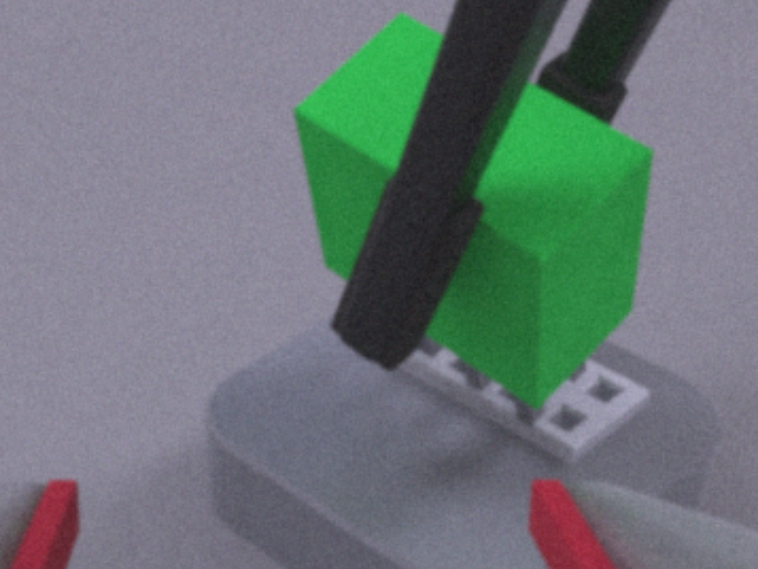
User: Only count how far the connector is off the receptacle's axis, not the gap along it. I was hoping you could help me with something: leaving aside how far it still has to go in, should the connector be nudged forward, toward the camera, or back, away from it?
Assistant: back
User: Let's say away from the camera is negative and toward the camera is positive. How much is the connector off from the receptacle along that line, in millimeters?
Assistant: +3.1 mm
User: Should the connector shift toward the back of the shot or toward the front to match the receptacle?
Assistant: Toward the back
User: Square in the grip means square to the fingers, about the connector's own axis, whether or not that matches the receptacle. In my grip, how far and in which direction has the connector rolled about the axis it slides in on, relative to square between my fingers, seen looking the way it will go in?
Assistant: 8° clockwise
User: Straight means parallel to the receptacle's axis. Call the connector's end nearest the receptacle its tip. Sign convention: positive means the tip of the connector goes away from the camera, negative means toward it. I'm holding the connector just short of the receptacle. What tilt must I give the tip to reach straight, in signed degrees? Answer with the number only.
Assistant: -21
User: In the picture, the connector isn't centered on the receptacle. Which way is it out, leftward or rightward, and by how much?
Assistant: Leftward, 4.5 mm
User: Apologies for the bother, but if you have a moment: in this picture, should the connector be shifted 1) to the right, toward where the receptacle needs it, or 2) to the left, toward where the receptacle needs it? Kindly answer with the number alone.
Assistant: 1
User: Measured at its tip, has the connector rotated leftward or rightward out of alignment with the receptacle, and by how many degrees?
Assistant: Rightward, 5°
